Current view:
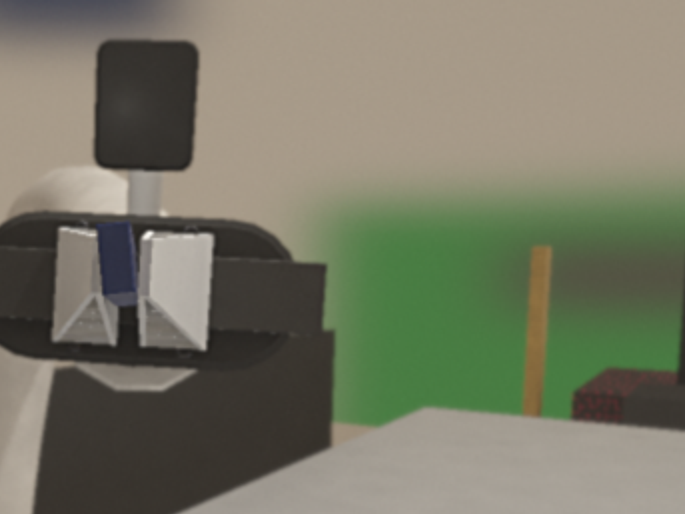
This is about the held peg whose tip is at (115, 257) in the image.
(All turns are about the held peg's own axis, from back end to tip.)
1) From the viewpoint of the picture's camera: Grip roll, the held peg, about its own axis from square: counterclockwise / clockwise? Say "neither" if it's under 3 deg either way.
counterclockwise
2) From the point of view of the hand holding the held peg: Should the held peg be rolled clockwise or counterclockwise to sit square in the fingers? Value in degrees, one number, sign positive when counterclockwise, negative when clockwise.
9
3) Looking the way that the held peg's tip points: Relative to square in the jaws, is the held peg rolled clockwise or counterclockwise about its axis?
clockwise
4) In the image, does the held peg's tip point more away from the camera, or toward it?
toward
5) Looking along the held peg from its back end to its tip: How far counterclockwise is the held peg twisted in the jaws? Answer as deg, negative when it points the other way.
-9
